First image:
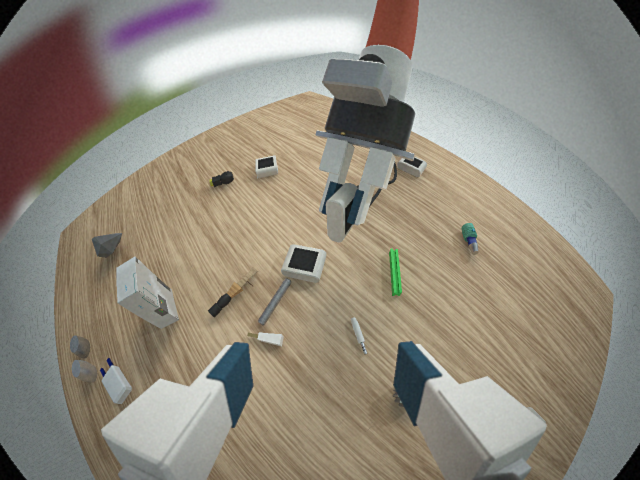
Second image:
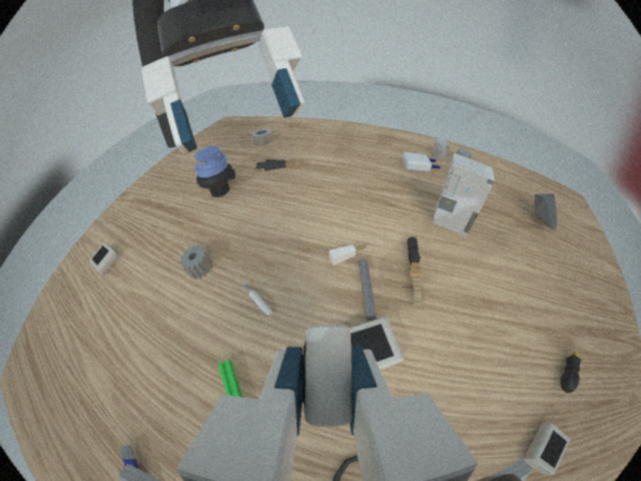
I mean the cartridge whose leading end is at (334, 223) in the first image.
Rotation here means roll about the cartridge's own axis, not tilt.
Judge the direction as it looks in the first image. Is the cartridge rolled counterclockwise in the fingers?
yes

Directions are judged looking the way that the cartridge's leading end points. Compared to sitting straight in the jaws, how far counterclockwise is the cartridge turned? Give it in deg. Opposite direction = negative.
-6

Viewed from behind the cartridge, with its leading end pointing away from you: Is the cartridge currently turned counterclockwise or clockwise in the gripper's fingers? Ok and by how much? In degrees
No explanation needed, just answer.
clockwise, 6 deg

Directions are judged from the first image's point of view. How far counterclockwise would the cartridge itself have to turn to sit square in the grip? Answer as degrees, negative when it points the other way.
-6
